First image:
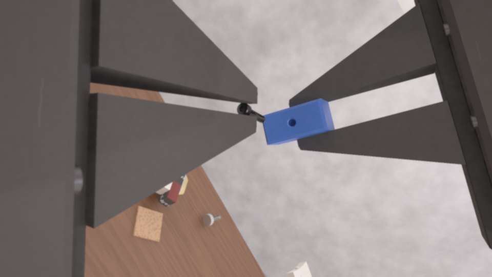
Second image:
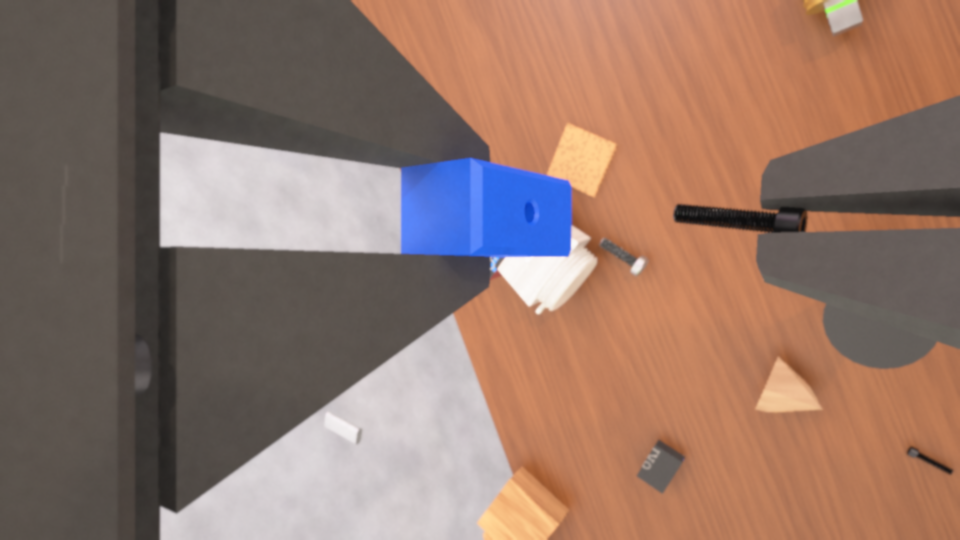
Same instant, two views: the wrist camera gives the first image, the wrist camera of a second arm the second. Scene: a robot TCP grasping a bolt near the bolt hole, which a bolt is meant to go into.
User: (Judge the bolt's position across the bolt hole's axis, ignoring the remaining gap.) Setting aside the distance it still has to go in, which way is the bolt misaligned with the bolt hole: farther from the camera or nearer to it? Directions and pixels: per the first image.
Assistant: Farther

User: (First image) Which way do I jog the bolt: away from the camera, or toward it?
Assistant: toward

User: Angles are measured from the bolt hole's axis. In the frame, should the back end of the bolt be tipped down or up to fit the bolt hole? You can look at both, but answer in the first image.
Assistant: down
